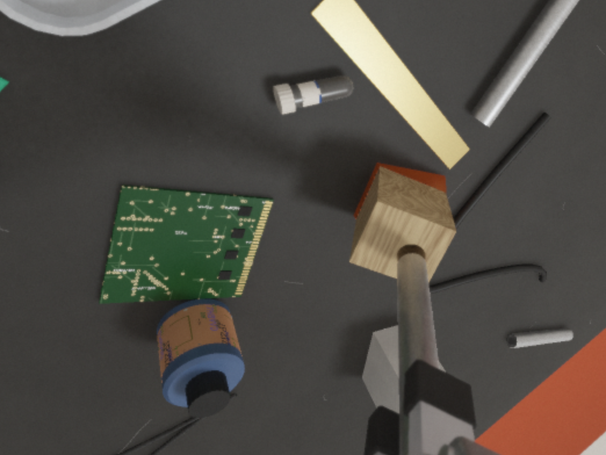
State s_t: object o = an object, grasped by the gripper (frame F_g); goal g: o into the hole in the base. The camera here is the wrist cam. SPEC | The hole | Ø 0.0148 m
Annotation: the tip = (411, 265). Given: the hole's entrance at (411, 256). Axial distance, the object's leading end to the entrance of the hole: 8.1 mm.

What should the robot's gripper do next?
It's lined up and straight, so slide it straight in.
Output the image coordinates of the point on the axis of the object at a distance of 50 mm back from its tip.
(416, 338)
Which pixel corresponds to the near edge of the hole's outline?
(410, 244)
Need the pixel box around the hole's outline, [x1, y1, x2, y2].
[396, 244, 425, 269]
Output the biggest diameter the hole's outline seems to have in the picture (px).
29 px
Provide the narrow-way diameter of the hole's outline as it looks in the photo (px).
25 px
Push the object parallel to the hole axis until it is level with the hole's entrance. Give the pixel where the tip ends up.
(411, 257)
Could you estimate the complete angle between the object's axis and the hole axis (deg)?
0°
